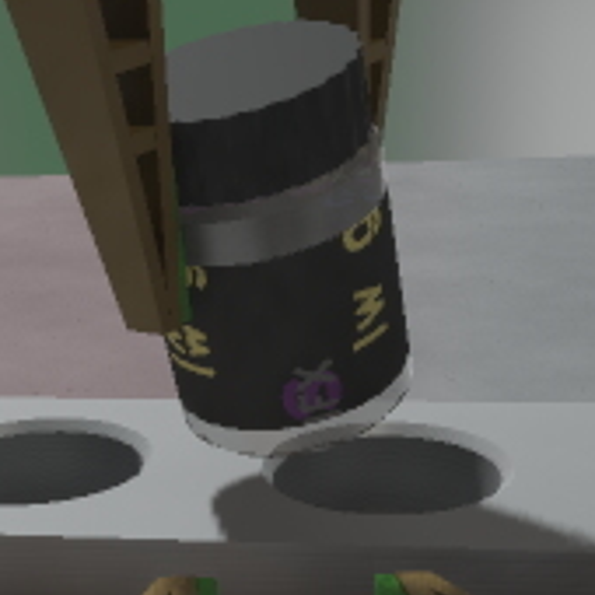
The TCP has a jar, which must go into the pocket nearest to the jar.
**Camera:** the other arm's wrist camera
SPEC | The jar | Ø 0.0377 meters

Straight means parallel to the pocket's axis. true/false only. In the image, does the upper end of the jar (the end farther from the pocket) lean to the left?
true

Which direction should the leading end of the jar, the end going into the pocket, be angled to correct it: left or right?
left

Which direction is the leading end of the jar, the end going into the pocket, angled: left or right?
right

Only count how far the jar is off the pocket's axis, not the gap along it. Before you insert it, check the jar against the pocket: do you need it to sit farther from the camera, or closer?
Farther

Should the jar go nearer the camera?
No

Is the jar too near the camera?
Yes

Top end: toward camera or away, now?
toward

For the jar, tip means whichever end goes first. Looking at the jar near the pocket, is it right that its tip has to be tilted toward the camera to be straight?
Yes

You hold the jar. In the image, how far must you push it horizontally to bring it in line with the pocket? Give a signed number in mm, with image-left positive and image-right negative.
-15 mm

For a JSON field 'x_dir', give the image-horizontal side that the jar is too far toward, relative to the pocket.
left

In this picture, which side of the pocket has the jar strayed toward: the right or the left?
It has strayed toward the left.
